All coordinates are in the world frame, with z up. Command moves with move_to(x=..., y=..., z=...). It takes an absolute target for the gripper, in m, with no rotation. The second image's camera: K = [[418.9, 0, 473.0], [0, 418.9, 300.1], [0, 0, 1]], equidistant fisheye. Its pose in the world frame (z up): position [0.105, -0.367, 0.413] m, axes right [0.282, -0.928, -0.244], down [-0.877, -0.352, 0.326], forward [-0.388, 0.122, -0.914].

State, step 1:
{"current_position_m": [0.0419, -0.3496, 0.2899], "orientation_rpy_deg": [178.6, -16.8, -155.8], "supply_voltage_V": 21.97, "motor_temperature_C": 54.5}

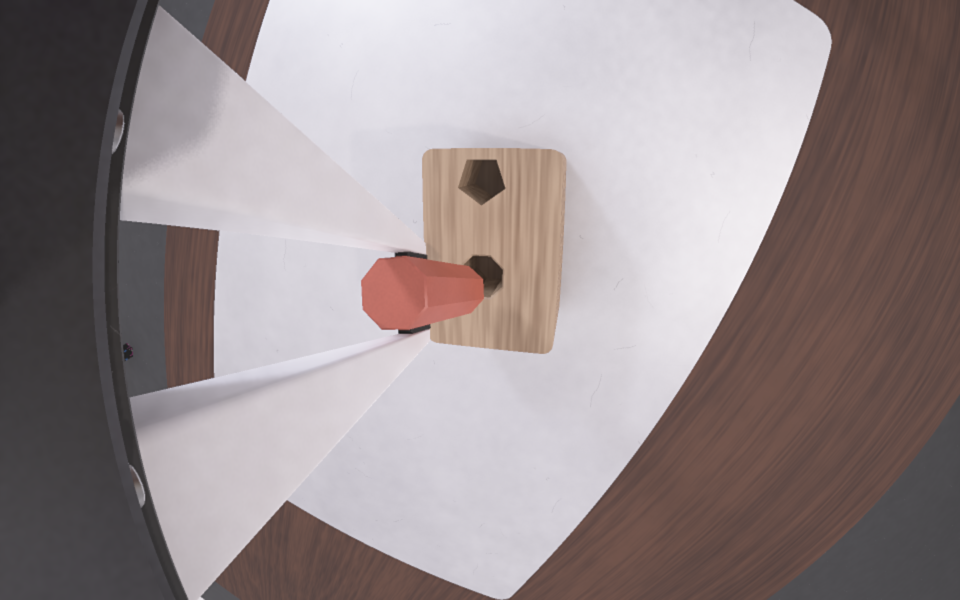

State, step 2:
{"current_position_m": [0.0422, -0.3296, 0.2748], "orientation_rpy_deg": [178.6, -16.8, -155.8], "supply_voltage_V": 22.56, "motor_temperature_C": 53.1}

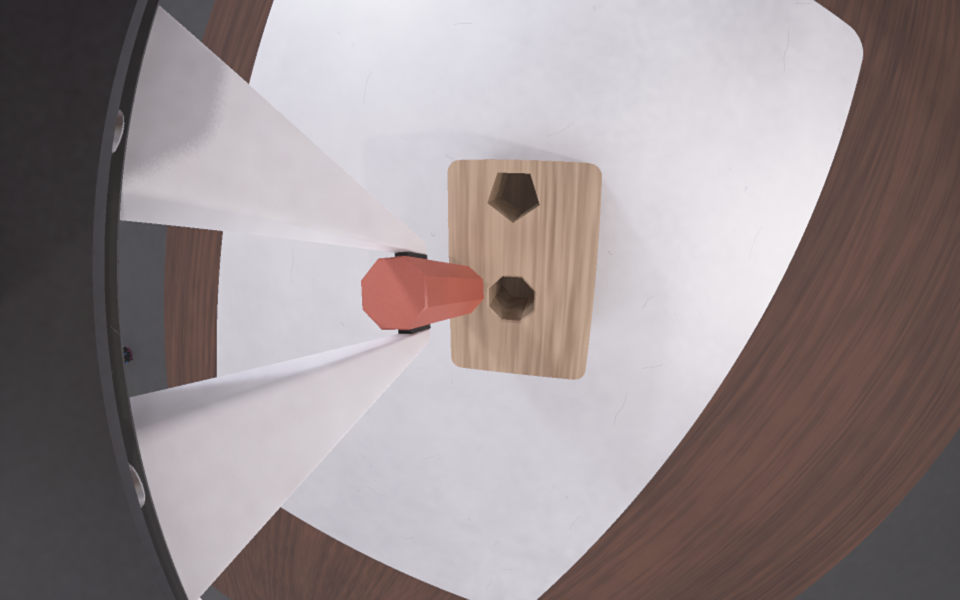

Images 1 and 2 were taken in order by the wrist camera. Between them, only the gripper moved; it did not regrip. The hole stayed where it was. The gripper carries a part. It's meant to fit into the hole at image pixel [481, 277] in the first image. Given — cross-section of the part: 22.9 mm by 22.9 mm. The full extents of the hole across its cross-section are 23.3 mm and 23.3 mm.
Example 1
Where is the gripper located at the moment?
[0.0422, -0.3296, 0.2748]
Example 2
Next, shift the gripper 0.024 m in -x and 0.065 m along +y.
move_to(x=0.0182, y=-0.2646, z=0.2748)
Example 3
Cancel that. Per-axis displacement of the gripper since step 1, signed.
[0.0003, 0.0200, -0.0151]
